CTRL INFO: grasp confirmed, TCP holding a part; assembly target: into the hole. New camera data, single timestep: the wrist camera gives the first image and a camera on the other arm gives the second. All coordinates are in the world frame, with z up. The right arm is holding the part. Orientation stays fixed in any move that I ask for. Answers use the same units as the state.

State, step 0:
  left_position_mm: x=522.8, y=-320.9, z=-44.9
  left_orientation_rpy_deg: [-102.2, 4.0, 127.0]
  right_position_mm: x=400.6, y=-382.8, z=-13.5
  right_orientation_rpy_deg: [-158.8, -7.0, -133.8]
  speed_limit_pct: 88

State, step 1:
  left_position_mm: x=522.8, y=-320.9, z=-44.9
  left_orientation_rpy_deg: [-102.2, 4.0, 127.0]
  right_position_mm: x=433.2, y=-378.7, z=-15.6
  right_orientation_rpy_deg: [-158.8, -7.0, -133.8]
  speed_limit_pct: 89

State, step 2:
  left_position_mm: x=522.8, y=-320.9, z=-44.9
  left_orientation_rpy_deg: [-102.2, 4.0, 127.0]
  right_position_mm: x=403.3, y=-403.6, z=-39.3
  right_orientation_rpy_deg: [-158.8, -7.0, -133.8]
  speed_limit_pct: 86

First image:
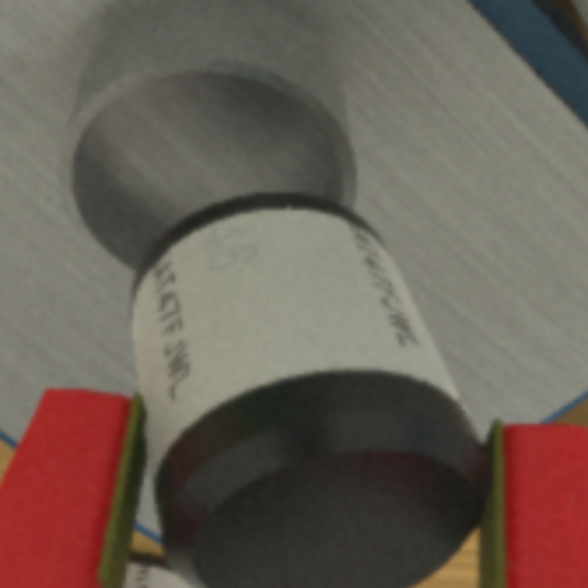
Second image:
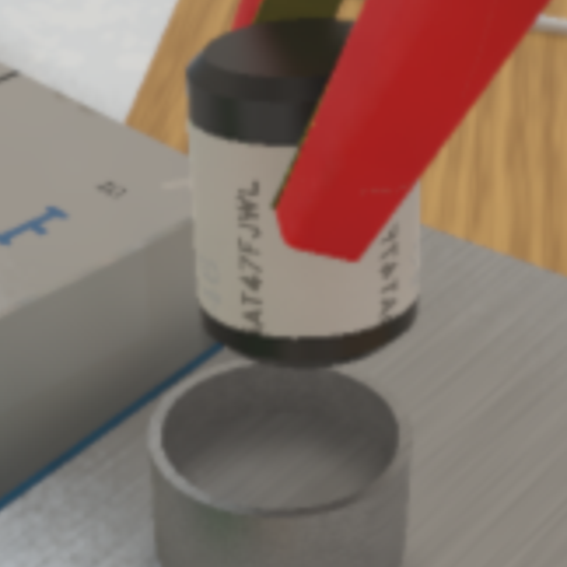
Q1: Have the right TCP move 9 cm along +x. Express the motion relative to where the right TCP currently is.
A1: x=90.0, y=0.0, z=0.0

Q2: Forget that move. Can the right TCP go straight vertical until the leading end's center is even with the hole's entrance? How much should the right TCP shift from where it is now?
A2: x=0.0, y=0.0, z=-10.8
